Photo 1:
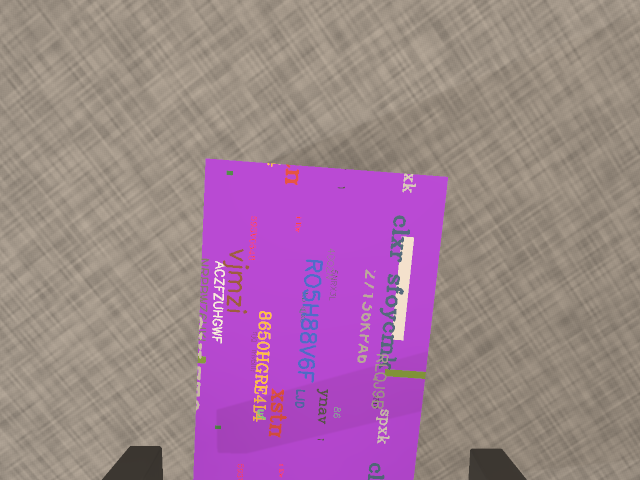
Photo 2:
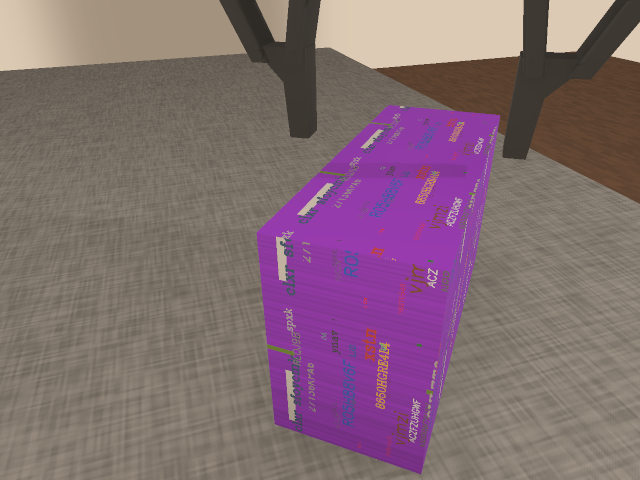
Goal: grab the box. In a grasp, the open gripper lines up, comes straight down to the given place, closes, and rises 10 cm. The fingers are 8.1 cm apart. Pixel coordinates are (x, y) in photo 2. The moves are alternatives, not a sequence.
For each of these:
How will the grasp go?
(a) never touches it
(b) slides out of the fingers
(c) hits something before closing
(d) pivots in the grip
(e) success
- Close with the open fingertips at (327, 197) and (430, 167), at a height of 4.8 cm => b
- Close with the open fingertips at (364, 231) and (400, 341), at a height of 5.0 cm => c
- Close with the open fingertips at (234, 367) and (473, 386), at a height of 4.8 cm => b
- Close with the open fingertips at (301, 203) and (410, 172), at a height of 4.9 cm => b
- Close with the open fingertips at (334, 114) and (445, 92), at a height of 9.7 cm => a
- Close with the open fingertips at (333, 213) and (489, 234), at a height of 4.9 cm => e
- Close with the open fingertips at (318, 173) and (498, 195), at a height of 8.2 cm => e
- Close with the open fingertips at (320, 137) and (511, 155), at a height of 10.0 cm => a
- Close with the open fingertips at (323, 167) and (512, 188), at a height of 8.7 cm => e
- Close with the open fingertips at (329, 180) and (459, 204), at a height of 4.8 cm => c
